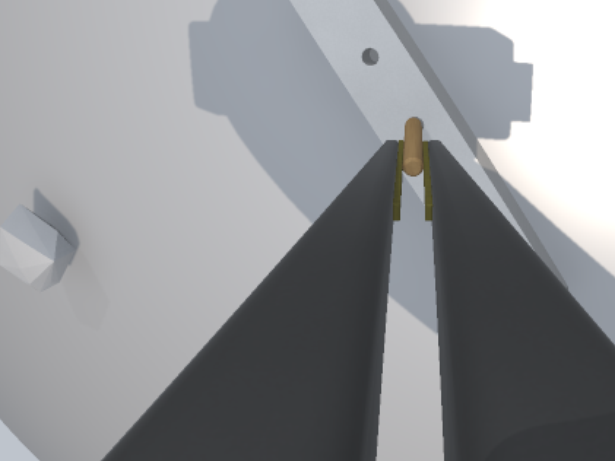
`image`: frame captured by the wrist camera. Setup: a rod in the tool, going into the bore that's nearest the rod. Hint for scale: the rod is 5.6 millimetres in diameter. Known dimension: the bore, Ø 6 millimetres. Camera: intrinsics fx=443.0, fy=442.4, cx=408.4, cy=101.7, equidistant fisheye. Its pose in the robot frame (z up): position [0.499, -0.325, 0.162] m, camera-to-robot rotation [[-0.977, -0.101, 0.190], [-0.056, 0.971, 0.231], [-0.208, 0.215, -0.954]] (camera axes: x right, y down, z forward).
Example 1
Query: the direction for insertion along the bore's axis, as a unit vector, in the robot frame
[0.00, 0.00, -1.00]
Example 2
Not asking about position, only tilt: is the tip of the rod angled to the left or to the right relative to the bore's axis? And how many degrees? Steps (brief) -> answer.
Tip at [413, 124]
30 mm back along its center line: [413, 160]
If it were straight, that would be at [391, 153]
The difference has a component of 21.1 px to the right
At about 3.6 px/mm, that's 21.1 / 3.6 = 5.9 mm
Its rear end leans asin(5.9 / 30) = 11° that way, so its tip points to the left
=> left, 11 degrees
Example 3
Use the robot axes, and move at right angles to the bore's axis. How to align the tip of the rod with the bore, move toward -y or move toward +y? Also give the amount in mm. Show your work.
Move to the right ≈ 0.0 mm, along [-1.00, -0.06, 0.00]
Move toward the bottom of the picture ≈ 1.1 mm, along [-0.06, 1.00, 0.00]
y: 0.0 × -0.06 + 1.1 × 1.0 = 1.1 mm
=> +y, 1.1 mm
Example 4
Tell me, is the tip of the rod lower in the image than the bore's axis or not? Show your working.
Tip at [413, 124], bore at [414, 125]
Gap along the axis ≈ 2.9 mm
Pushed straight in, it lands at [415, 122]
Its miss has a component of 3.2 px toward the top of the picture
Scale that way ≈ 2.81 px/mm
Offset = 3.2 / 2.81 = 1.1 mm
=> no
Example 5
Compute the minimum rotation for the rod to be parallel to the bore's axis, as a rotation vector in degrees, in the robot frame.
[3, 11, 0]
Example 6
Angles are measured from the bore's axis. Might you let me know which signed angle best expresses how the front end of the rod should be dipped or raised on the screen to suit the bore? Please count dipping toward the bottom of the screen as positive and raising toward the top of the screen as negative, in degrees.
+3°
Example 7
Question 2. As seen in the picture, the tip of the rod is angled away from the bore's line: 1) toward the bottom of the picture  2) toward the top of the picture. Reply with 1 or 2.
2
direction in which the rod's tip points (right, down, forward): [0.01, -0.27, 0.96]
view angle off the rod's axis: 19 degrees
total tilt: 12 degrees
